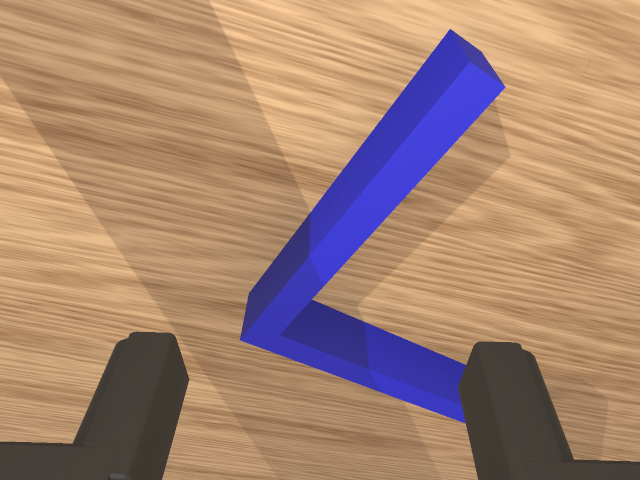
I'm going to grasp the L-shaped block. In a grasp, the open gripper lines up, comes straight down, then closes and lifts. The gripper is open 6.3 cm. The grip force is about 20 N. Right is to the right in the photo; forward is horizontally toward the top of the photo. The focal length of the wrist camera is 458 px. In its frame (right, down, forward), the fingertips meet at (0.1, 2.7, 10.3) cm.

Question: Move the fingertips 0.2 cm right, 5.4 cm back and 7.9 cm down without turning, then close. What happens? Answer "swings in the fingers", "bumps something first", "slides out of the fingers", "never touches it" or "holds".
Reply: never touches it

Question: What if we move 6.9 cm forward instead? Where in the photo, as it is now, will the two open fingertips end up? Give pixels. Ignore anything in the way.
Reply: (74, 33) and (582, 43)

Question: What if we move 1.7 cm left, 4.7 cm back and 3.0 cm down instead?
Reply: (183, 363) and (368, 368)

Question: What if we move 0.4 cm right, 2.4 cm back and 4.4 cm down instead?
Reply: (244, 287) and (435, 292)

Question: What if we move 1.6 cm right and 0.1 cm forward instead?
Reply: (253, 356) and (538, 365)

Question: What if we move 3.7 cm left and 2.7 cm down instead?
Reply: (72, 270) and (305, 276)

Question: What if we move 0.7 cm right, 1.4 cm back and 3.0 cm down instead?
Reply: (241, 298) and (456, 304)

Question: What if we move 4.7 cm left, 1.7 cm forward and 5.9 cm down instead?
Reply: (65, 152) and (275, 157)
